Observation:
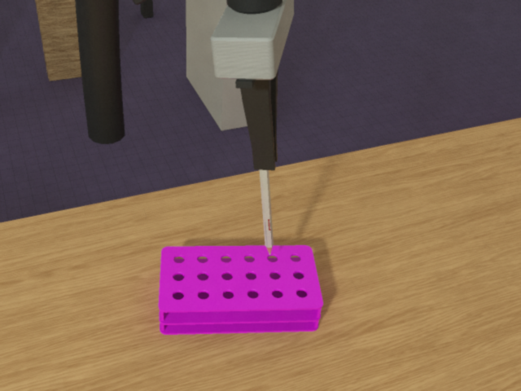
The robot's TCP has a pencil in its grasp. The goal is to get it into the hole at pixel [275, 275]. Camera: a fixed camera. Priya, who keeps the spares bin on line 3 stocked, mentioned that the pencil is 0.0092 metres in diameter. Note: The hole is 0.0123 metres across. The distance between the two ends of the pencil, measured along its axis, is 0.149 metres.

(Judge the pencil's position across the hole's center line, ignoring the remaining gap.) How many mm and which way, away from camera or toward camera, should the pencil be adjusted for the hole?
10 mm toward the camera.
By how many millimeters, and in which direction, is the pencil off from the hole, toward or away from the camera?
10 mm away from the camera
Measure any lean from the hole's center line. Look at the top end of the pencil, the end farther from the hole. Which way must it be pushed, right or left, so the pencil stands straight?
Right
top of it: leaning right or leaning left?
left
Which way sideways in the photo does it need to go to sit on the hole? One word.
right
